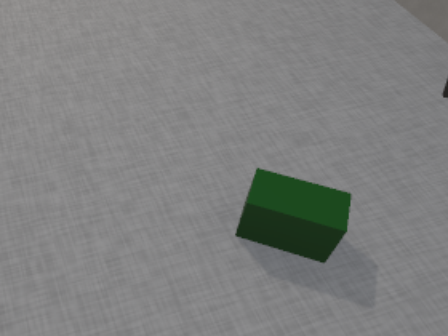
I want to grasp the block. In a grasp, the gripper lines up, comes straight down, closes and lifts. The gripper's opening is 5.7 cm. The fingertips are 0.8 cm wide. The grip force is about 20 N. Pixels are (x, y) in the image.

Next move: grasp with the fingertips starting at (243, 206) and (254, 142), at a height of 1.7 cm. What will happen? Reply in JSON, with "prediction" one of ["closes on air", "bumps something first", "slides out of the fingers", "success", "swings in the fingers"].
{"prediction": "bumps something first"}
